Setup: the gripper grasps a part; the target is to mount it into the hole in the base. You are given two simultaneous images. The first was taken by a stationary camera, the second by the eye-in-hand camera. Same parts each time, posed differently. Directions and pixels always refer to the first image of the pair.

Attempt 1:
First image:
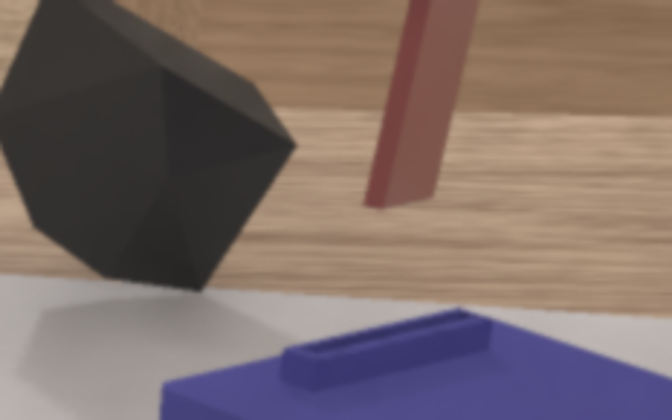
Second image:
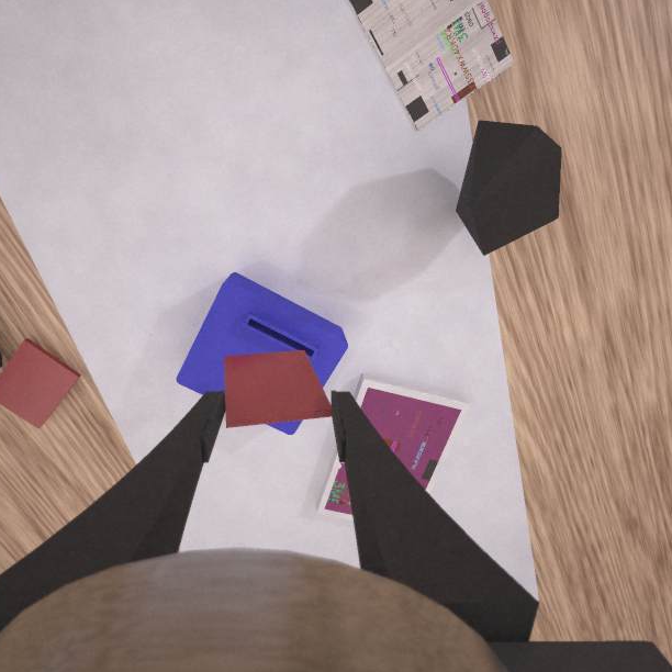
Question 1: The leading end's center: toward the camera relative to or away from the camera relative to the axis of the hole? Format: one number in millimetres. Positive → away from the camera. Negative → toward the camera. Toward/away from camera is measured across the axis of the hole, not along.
-6.8
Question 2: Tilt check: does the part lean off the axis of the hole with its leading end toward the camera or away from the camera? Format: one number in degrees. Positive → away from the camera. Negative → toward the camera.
-9
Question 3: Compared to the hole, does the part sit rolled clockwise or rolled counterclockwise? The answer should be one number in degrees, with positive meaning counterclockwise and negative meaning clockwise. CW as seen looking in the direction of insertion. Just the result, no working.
+28
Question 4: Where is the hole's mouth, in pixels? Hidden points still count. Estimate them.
(389, 331)
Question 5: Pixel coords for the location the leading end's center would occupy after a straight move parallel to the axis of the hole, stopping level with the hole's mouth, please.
(382, 343)
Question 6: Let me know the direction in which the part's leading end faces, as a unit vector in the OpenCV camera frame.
[-0.17, 0.94, 0.31]
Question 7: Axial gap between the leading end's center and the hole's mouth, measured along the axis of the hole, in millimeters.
23.1 mm

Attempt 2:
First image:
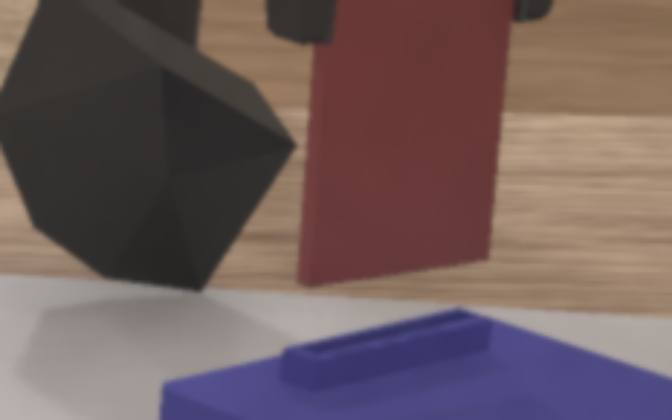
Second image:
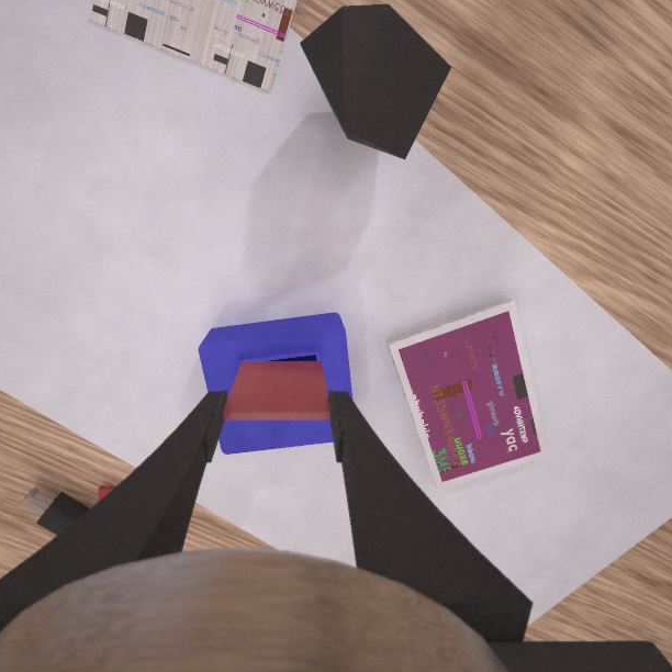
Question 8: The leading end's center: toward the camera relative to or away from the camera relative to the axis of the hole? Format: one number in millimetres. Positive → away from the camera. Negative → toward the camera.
+3.7
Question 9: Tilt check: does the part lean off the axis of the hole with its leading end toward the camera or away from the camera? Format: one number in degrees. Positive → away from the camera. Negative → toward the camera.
-2
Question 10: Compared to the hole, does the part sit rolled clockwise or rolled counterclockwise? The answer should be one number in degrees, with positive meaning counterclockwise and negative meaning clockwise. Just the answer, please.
-8
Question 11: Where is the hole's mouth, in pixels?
(389, 331)
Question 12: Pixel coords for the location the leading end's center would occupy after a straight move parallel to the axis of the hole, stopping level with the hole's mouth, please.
(387, 325)
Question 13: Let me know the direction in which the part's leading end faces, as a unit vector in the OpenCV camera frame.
[0.00, 0.92, 0.40]
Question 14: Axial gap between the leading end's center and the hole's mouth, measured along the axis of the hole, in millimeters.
8.8 mm
